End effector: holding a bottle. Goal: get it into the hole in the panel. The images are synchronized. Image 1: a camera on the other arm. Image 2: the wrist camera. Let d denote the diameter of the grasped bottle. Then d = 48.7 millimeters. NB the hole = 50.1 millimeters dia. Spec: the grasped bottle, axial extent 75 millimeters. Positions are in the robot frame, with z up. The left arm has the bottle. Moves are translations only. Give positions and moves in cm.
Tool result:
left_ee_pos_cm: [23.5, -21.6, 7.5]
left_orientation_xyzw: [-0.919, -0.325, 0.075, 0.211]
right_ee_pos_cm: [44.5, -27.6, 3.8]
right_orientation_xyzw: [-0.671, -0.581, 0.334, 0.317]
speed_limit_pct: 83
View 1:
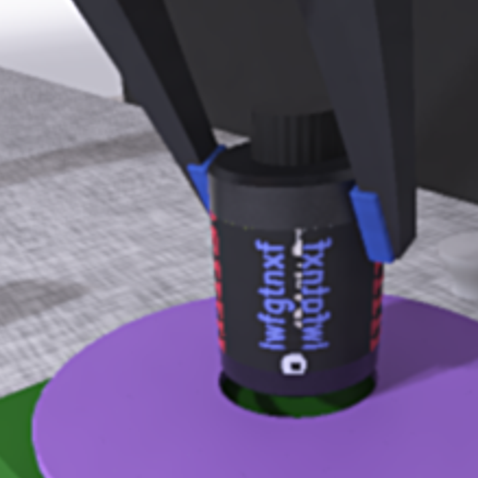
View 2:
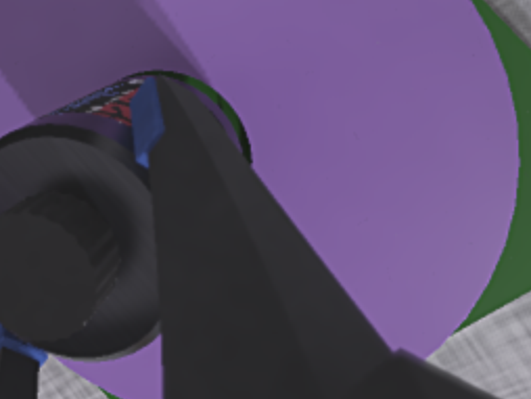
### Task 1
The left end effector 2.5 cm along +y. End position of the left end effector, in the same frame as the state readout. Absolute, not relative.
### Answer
[23.5, -19.1, 7.5]
